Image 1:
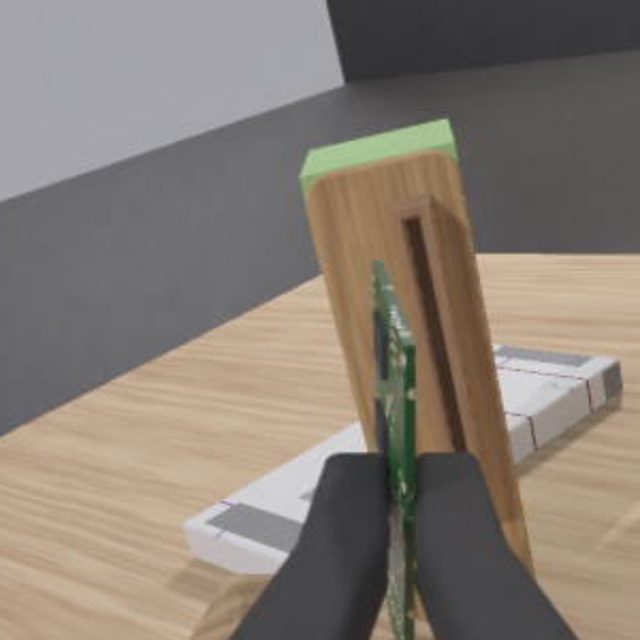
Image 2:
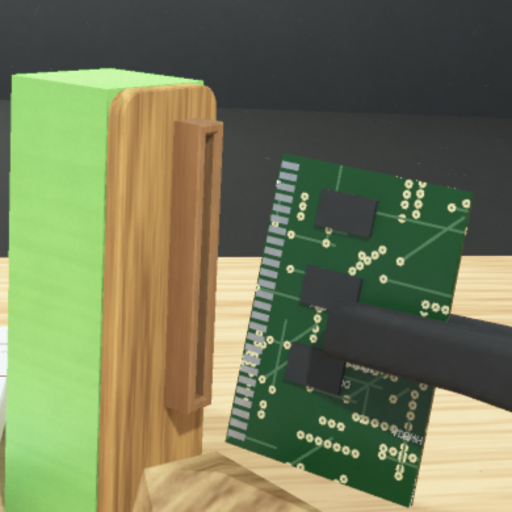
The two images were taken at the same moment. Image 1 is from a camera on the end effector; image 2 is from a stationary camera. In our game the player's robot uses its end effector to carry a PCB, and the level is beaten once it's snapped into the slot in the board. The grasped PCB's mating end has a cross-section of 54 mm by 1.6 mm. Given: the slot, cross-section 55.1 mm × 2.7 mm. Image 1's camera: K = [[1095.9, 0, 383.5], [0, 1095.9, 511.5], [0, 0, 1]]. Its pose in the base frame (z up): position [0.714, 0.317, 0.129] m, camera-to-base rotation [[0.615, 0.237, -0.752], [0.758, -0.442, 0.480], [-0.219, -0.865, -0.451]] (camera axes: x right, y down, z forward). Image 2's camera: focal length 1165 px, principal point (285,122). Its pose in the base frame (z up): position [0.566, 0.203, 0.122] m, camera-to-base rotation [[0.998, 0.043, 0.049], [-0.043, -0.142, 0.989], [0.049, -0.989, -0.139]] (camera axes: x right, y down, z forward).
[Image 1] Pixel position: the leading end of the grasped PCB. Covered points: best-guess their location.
(379,420)

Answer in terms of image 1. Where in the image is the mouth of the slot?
(443,367)

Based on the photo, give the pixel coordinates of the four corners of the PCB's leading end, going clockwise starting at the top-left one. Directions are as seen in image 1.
(371,265), (381,264), (385,554), (376,555)

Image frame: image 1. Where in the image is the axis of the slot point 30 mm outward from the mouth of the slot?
(451,433)

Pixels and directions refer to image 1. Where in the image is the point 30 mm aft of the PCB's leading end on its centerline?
(402,506)

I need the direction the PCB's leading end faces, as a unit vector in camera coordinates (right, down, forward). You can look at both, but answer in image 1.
[-0.12, -0.48, 0.87]

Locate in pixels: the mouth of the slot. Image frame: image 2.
(206,269)

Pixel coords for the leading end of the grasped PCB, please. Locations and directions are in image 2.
(255,297)

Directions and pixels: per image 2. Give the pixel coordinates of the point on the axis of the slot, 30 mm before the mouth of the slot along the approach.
(327,300)

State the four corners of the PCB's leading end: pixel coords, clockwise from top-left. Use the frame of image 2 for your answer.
(281,156), (285,157), (229,436), (225,438)

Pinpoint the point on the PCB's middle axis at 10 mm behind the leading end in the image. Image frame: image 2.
(302,310)

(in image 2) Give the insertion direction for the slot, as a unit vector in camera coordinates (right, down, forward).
[-0.80, -0.12, 0.59]

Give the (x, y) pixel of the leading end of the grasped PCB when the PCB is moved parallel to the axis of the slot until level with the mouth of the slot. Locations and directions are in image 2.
(168,273)

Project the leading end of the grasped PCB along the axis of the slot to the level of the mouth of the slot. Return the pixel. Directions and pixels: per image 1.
(380,374)

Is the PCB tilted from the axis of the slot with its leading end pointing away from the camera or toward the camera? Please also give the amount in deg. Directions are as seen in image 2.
Toward, 7°

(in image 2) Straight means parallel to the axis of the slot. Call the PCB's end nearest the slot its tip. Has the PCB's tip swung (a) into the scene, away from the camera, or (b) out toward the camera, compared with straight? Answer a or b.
b

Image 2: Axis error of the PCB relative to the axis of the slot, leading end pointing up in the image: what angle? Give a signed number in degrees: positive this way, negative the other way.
1

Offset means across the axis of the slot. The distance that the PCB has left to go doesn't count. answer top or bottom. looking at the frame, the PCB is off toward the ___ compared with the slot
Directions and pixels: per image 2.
bottom

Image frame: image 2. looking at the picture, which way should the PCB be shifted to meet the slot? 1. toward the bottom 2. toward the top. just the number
2

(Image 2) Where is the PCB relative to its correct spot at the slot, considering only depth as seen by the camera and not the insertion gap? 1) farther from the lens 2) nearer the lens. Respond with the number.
2

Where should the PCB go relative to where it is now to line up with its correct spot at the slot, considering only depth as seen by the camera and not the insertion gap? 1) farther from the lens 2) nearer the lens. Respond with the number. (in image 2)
1

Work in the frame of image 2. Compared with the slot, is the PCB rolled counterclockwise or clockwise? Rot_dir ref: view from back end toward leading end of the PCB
Clockwise

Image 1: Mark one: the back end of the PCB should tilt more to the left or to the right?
left

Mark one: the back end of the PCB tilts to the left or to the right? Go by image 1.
right

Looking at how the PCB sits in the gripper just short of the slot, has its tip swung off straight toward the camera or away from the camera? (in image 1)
Its tip has swung 2° toward the camera.

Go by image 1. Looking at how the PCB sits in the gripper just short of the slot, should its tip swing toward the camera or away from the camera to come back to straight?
Its tip should swing 2° away from the camera.
